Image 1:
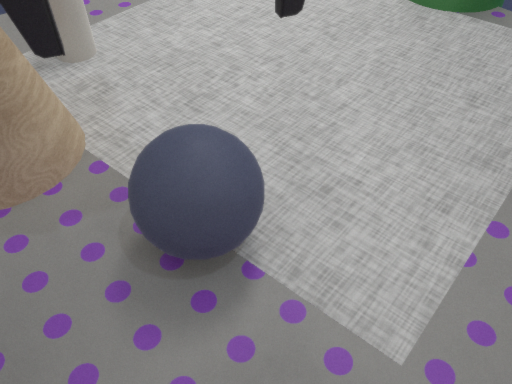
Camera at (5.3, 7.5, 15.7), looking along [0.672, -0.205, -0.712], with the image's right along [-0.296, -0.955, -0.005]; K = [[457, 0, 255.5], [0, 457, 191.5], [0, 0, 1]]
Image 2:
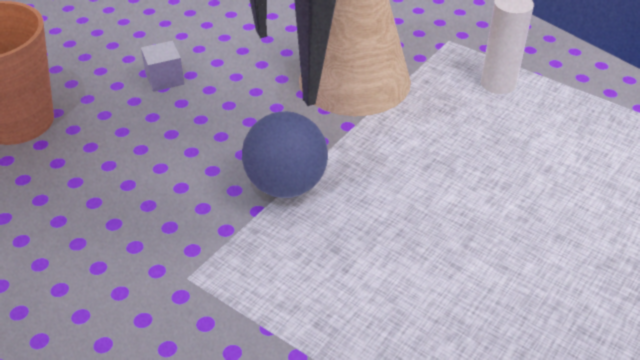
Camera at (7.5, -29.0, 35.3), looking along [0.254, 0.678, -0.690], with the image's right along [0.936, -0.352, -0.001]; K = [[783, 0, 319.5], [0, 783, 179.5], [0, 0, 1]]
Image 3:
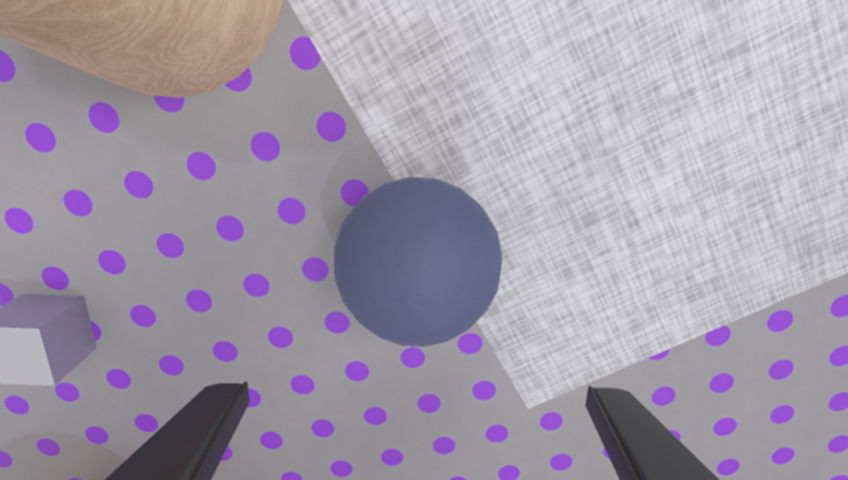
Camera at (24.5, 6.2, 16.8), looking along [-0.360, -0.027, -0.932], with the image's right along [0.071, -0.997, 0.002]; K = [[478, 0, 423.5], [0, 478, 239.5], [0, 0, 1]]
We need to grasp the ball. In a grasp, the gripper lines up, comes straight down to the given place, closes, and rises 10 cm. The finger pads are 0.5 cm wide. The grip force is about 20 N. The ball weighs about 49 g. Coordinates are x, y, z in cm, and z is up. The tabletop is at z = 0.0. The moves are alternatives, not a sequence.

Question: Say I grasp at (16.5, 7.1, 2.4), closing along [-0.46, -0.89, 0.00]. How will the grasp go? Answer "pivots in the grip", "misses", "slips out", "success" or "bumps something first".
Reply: slips out

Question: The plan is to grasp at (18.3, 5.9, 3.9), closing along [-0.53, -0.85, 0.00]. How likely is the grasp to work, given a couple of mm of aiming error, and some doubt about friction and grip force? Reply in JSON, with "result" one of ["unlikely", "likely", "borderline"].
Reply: {"result": "borderline"}

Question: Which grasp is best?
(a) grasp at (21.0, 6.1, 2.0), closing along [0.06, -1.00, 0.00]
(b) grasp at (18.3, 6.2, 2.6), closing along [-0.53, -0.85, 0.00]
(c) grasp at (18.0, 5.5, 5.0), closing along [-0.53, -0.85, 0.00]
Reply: (b)

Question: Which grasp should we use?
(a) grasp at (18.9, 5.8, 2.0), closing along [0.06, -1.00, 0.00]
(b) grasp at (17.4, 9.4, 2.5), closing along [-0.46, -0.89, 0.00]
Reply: (a)

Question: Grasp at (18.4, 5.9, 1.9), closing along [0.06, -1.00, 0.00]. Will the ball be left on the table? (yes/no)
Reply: no
